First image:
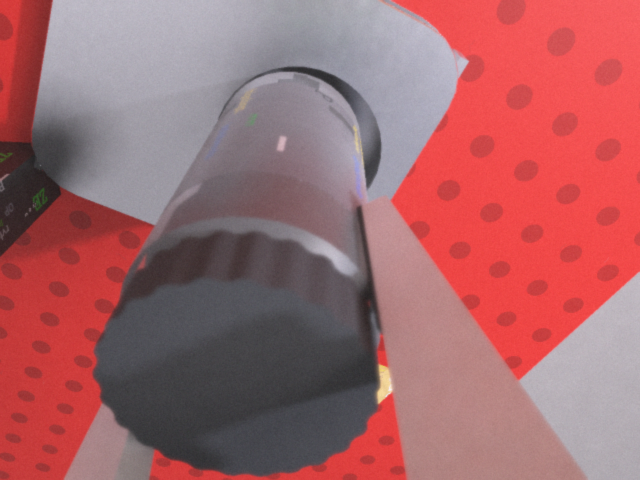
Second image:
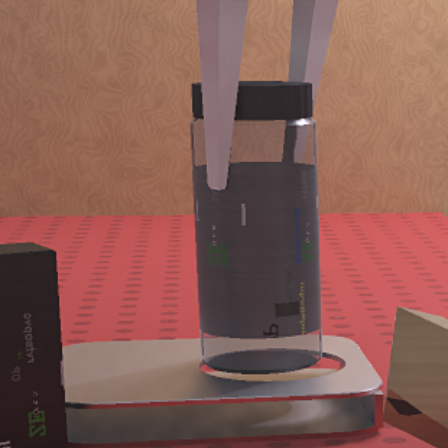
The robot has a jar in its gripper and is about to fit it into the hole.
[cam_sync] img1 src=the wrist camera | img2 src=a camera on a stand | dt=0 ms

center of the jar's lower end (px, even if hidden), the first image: (290, 141)
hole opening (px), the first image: (297, 152)
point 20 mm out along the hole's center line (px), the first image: (294, 178)
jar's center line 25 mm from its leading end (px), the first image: (283, 173)
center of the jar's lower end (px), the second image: (262, 362)
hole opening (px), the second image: (272, 364)
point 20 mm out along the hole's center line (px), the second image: (271, 312)
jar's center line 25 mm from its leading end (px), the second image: (260, 297)
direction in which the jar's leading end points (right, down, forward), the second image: [0.00, 0.96, 0.26]
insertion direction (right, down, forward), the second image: [-0.01, 0.96, 0.27]
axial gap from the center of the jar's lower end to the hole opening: 0.4 mm
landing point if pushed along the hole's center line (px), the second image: (262, 363)
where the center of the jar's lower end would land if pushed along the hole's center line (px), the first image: (290, 141)

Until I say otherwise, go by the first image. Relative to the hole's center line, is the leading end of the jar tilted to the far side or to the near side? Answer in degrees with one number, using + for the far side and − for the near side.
1

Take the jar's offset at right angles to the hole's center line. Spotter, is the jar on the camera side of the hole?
Yes

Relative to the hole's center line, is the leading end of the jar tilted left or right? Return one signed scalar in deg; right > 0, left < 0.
0

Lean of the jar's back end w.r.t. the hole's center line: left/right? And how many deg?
0 degrees
